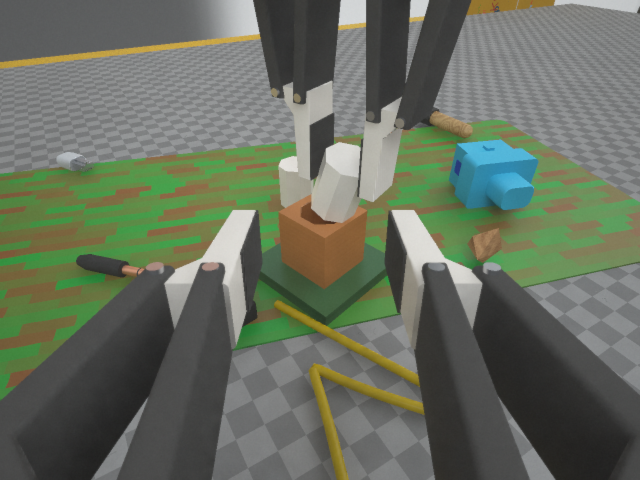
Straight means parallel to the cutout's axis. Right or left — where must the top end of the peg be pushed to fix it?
It must be pushed to the left.
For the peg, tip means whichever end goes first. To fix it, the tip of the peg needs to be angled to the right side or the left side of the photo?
It needs to be angled to the right side.
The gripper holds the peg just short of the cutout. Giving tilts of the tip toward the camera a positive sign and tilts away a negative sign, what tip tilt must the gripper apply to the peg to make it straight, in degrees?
+13°
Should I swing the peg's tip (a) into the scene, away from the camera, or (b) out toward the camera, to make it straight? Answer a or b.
b
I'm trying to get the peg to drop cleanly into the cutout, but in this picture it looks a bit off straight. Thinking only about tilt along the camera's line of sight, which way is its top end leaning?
Toward the camera
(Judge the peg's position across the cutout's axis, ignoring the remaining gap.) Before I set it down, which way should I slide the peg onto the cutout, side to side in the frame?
Left
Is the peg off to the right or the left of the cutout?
It's off to the right.
